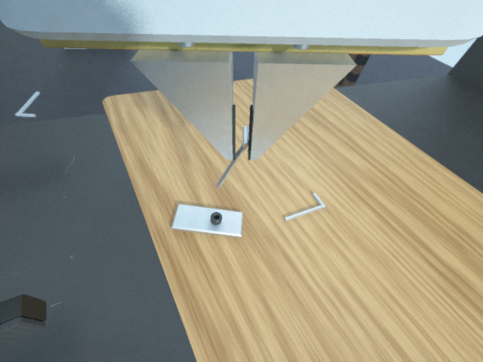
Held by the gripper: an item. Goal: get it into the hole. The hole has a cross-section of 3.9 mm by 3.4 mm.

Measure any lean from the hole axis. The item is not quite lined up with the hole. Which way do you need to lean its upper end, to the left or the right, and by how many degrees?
To the left, 17°
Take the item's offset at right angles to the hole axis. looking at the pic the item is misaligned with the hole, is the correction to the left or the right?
to the right
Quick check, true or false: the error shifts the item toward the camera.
False
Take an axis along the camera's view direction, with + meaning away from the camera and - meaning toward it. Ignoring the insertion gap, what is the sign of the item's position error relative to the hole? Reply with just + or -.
+
